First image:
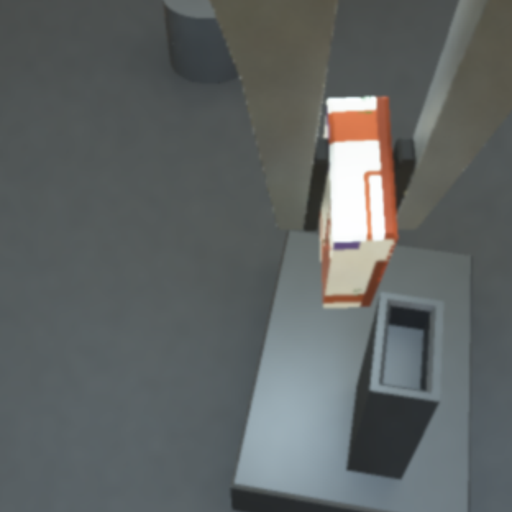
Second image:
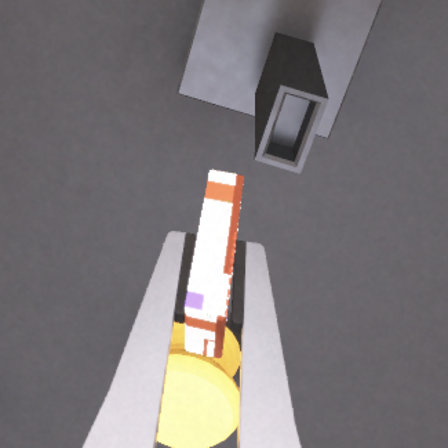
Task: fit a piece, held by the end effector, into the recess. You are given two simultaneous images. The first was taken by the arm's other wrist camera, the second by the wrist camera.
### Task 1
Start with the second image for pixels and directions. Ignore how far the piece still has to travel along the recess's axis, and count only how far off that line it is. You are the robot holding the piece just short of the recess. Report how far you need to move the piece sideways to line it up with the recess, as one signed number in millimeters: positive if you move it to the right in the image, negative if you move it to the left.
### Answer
+19 mm
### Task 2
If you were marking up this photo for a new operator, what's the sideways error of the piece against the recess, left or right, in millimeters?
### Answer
Left, 19 mm
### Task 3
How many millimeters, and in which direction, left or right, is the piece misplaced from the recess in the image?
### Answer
19 mm, left
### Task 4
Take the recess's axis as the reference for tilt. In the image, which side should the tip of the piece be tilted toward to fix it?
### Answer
Left
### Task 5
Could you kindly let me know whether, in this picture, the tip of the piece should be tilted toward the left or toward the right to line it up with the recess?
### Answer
The tip should be tilted toward the left.
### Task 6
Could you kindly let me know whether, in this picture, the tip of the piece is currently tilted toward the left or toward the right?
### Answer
The tip is tilted toward the right.
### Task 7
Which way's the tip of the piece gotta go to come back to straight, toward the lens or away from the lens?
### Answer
Away
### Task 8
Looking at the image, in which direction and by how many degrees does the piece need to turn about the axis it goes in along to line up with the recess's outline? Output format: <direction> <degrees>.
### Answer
clockwise 11
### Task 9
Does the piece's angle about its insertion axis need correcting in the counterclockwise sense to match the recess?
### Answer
No.
